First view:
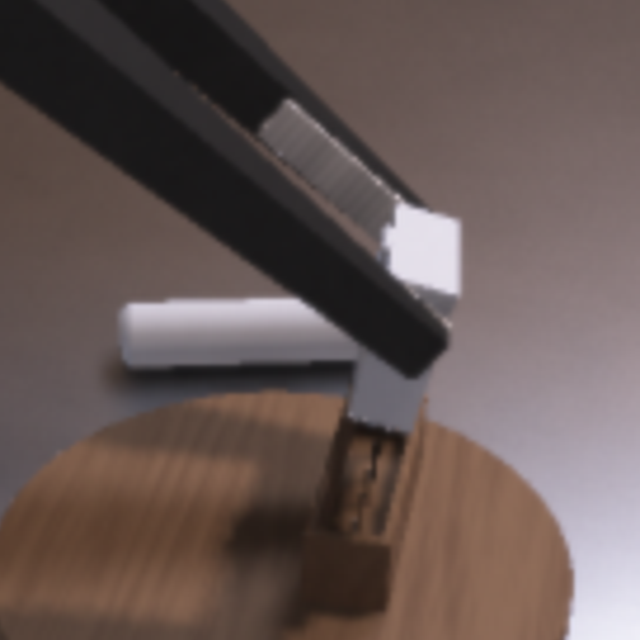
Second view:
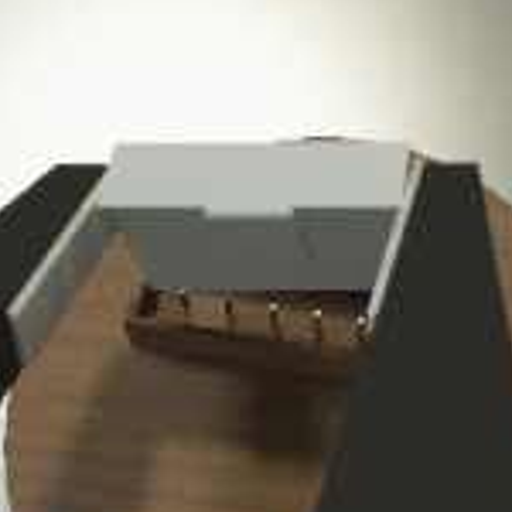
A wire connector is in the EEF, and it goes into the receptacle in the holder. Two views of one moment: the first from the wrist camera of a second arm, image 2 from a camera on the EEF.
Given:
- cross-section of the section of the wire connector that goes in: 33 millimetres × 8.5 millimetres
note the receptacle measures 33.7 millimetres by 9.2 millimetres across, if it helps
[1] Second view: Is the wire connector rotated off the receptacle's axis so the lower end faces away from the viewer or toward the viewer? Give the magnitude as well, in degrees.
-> toward, 15°
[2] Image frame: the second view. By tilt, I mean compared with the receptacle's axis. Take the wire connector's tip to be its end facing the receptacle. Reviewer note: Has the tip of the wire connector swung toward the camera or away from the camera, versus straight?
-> The tip has swung 15° toward the camera.
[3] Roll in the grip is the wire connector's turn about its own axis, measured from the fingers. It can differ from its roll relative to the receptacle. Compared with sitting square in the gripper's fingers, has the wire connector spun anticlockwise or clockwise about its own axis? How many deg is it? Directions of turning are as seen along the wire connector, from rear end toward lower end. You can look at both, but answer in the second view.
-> 0°
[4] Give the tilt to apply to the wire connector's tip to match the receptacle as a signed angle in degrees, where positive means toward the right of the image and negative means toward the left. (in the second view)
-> -11°
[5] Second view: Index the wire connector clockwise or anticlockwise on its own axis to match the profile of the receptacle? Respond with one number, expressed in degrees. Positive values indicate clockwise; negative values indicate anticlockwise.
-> 4
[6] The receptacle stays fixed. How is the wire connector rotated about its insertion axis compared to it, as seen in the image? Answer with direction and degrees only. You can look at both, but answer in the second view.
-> counterclockwise 4 degrees
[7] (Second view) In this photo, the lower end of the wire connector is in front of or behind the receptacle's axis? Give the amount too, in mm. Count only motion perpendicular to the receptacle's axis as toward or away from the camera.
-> behind, 1.2 mm
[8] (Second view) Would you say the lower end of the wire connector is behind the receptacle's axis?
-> yes
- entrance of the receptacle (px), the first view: (369,459)
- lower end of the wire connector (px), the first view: (383,381)
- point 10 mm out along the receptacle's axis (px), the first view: (372,400)
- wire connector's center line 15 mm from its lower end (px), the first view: (415,279)
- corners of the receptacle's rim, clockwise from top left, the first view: (356,389), (417,397), (383,537), (314,528)
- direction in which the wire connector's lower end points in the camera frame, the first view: [-0.28, 0.90, 0.34]
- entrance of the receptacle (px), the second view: (272,302)
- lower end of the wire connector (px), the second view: (290,260)
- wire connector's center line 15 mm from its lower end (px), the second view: (264,195)
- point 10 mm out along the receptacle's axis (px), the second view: (272,281)
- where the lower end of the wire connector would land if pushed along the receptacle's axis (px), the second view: (290,293)
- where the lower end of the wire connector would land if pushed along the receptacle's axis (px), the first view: (378,469)
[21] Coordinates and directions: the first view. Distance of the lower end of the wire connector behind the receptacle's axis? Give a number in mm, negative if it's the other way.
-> -2.2
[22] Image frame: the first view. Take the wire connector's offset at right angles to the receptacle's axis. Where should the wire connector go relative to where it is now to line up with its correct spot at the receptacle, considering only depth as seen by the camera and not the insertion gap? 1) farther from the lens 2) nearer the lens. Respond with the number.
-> 1
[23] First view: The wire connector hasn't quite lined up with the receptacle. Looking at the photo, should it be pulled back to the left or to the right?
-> It should be pulled back to the left.
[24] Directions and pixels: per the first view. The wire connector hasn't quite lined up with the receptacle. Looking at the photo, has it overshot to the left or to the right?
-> It has overshot to the right.
